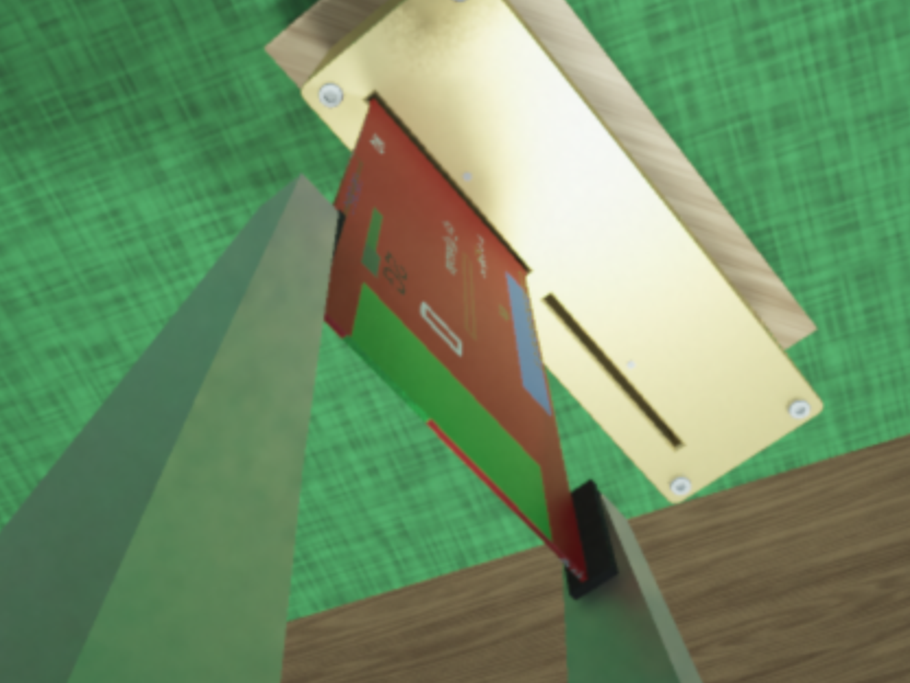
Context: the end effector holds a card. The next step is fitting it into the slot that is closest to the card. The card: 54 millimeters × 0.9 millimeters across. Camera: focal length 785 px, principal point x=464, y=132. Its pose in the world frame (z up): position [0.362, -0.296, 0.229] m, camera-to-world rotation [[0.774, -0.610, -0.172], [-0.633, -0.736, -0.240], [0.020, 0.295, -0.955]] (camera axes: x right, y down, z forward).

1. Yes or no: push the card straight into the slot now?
Yes. It's lined up and straight, so push it straight in.
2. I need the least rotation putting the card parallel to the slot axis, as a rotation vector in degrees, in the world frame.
[0, 0, 0]
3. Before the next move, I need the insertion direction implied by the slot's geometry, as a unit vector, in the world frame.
[0.00, 0.00, -1.00]
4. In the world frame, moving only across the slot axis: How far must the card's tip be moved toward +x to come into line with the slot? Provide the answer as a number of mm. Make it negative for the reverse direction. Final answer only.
0
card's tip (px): x=450, y=189
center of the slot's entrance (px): x=451, y=188
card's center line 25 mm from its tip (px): x=451, y=235
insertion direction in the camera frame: [-0.02, -0.29, 0.96]
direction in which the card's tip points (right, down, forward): [-0.02, -0.29, 0.96]
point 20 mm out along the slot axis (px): x=451, y=224
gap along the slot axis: 0 mm
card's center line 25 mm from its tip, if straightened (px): x=451, y=235
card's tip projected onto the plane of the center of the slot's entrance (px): x=450, y=188
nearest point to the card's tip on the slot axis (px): x=451, y=188
